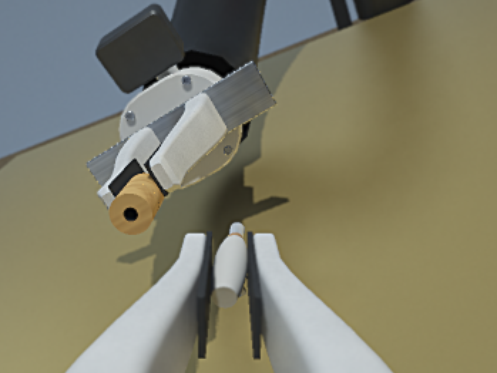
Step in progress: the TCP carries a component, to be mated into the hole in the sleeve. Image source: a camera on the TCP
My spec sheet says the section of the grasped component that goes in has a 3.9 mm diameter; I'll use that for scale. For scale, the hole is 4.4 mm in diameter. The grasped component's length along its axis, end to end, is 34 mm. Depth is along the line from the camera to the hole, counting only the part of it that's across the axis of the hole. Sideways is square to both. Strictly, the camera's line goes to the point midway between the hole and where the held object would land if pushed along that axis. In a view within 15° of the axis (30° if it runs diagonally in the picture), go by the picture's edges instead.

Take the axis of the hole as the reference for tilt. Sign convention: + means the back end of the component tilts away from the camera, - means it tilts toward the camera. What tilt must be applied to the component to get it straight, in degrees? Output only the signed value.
-7

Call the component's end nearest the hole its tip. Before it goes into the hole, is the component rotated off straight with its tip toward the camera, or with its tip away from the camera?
It's rotated with its tip toward the camera.

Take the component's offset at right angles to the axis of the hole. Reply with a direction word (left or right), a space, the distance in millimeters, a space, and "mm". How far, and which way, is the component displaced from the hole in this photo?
right 29.8 mm

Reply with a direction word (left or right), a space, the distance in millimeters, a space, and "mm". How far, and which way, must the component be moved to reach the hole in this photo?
left 29.8 mm

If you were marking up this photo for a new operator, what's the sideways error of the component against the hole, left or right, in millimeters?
Right, 29.8 mm
